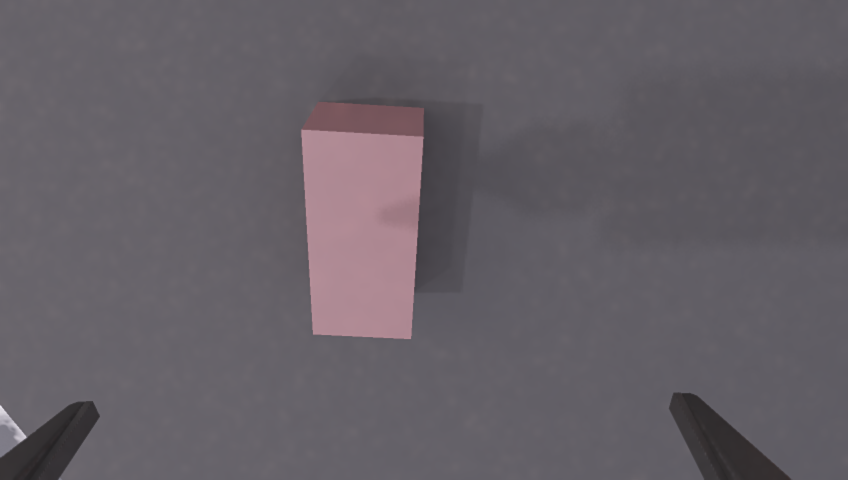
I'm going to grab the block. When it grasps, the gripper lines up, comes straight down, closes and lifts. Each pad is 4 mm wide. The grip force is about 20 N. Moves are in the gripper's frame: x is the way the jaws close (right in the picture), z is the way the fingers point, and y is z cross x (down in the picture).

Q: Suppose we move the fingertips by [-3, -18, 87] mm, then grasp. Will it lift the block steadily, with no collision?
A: Yes.

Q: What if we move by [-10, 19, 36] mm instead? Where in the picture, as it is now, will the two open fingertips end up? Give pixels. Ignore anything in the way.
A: [155, 352] and [560, 345]

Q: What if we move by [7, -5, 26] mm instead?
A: [182, 300] and [658, 292]

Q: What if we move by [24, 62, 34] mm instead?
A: [307, 465] and [665, 461]
